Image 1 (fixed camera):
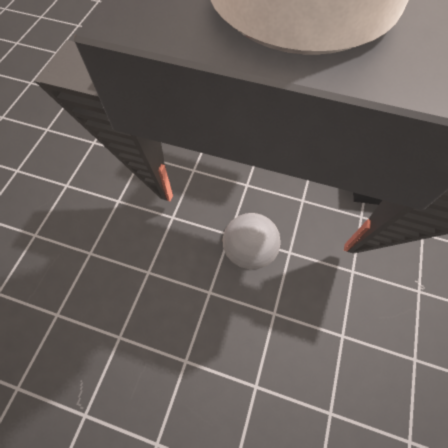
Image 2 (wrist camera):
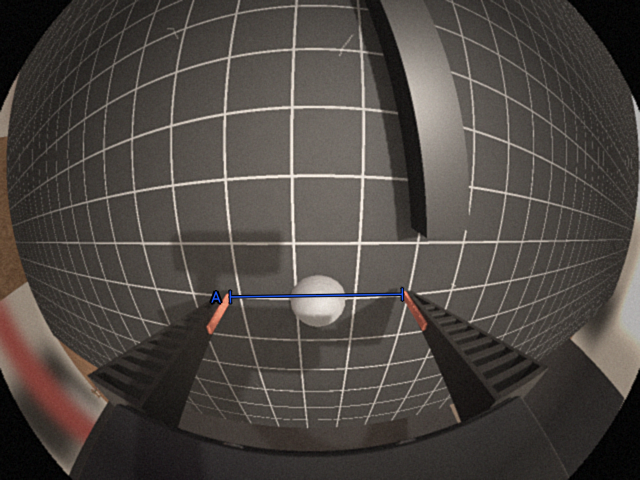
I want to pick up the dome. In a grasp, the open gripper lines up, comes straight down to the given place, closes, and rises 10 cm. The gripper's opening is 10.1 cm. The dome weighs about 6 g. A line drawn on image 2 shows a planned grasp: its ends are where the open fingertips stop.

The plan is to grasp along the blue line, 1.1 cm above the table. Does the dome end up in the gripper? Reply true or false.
false
